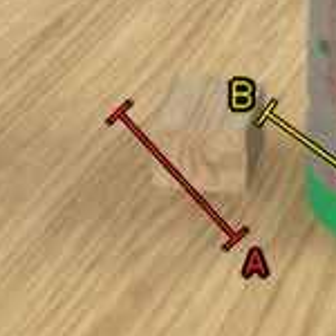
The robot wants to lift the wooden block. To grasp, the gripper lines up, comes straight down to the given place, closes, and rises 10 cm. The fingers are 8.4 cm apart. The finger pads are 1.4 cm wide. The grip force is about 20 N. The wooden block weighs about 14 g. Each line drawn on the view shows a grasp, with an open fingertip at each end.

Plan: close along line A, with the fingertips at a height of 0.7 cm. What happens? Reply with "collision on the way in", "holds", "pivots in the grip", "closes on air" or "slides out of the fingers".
slides out of the fingers
